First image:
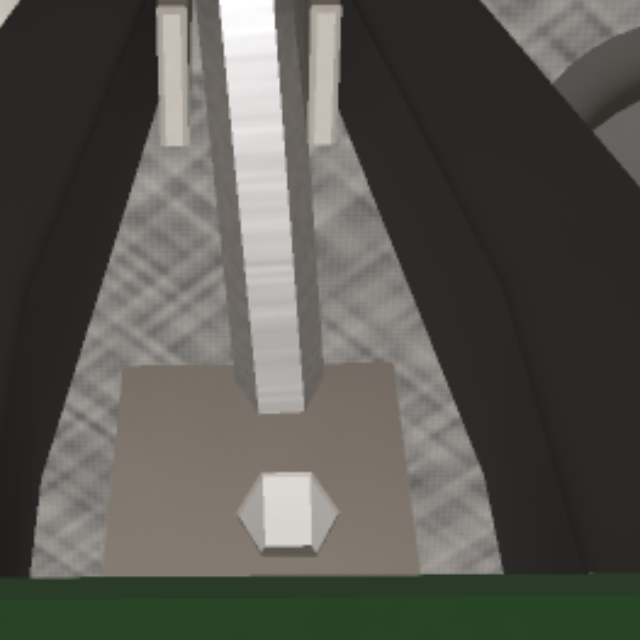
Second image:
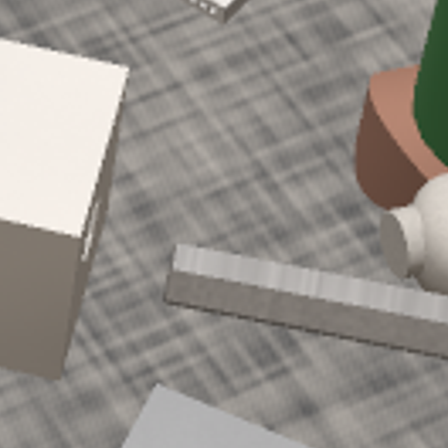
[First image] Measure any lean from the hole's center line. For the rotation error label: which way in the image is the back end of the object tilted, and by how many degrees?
Left, 2°
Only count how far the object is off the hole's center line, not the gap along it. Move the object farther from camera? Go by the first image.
No
